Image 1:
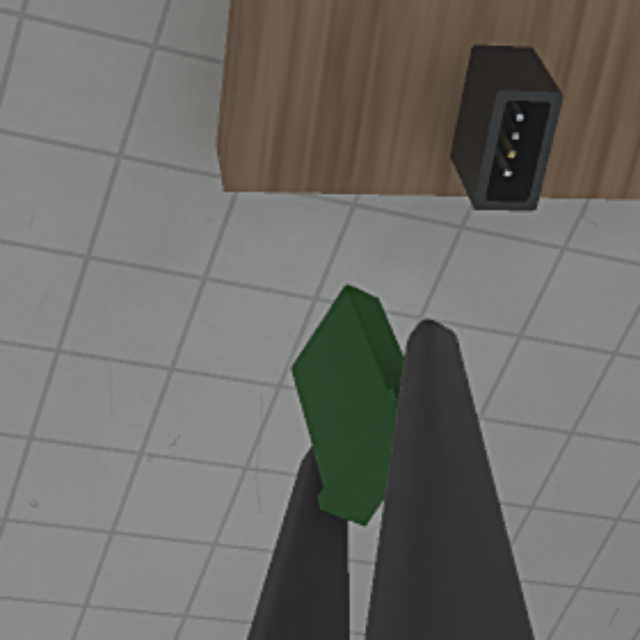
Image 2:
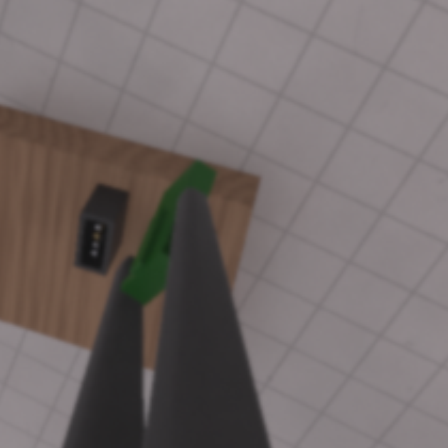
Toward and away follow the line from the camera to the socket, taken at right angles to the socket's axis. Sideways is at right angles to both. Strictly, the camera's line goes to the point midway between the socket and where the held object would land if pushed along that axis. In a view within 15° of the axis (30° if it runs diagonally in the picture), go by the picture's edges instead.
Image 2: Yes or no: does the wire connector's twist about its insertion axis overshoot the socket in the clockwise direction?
Yes

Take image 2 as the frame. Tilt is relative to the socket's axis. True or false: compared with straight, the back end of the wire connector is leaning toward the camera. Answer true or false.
false

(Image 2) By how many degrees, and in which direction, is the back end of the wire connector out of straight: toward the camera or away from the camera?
8°, away from the camera

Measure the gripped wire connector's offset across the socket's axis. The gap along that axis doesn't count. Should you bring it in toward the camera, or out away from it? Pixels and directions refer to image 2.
Out away from it

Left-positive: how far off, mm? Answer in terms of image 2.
-12.5 mm
